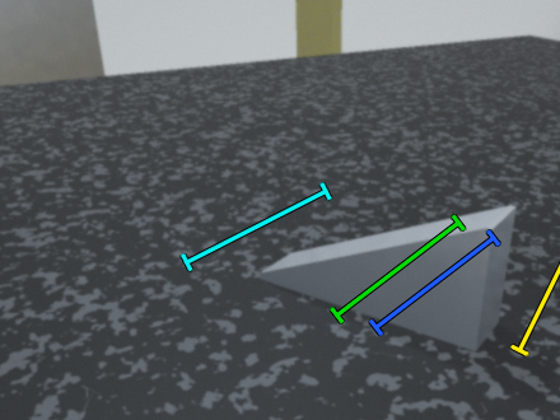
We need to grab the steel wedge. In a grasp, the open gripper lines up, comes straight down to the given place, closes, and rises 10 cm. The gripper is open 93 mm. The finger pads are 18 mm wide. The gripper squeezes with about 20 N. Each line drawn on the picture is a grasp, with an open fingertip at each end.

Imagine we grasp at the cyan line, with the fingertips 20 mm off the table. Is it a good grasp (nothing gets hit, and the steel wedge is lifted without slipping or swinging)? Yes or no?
No
